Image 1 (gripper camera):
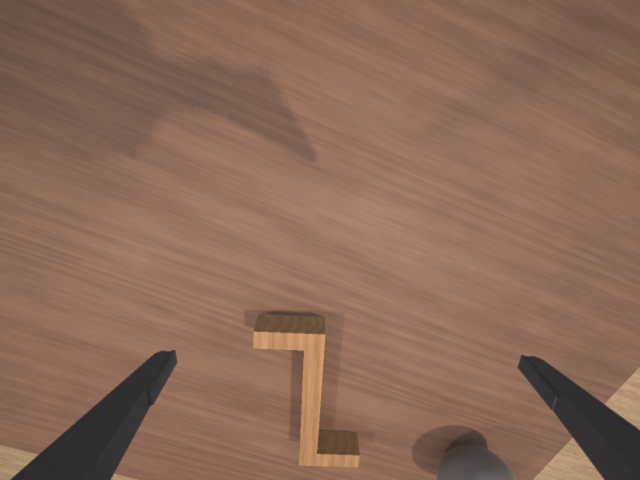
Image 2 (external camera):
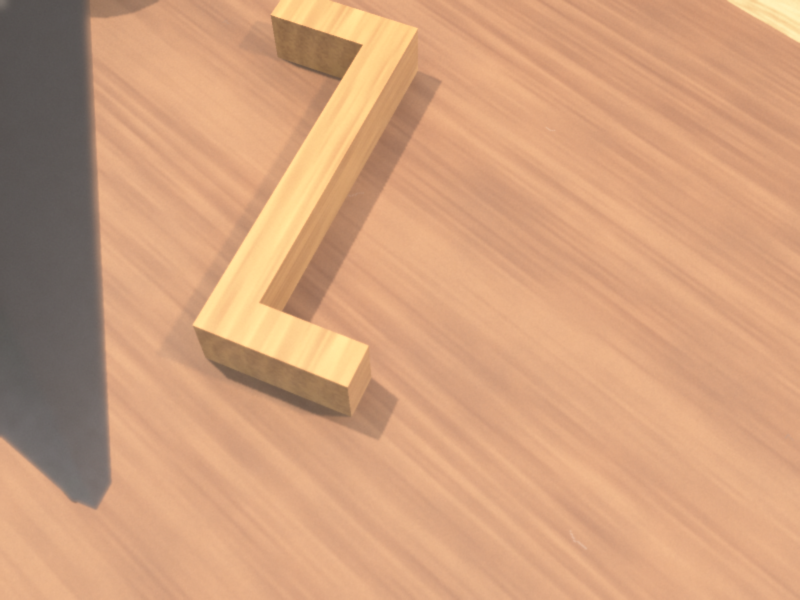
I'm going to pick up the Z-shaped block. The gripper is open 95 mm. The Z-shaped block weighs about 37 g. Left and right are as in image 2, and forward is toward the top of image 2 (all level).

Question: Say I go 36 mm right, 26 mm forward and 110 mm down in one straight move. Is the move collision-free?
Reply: Yes.
